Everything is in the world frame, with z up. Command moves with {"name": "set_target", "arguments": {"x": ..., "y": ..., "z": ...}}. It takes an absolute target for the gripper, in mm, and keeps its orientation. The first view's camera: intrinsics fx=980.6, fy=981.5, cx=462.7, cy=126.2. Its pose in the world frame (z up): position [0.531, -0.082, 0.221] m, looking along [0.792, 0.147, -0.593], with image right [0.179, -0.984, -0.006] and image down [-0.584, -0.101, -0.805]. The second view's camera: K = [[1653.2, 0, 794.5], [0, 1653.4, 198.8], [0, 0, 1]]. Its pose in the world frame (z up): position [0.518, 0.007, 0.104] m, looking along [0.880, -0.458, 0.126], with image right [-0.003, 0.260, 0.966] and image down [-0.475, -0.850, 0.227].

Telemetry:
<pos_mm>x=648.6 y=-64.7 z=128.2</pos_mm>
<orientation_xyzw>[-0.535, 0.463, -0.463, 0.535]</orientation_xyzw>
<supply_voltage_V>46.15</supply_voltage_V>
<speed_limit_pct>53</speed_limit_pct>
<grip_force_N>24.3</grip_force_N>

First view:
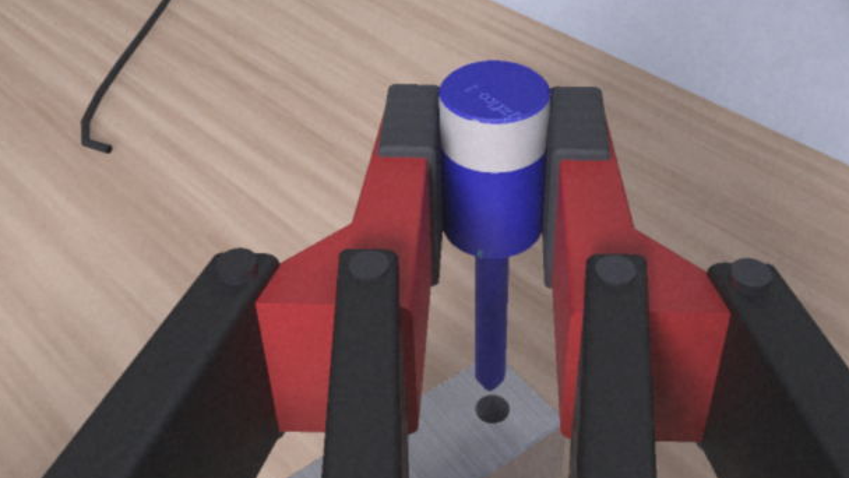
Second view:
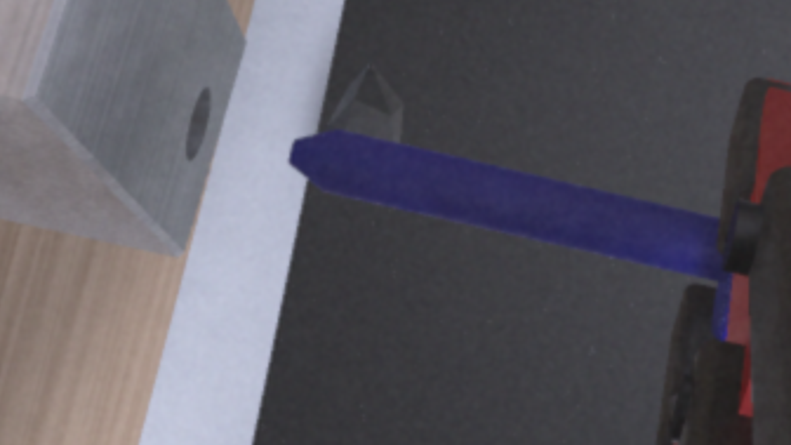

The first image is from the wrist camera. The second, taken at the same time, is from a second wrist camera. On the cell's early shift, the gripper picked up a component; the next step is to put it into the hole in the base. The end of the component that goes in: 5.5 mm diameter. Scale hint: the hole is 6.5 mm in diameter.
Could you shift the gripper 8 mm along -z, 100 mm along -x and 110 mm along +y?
{"name": "set_target", "arguments": {"x": 548.6, "y": 45.3, "z": 120.2}}

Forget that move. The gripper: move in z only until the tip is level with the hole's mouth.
{"name": "set_target", "arguments": {"x": 648.6, "y": -64.7, "z": 119.8}}
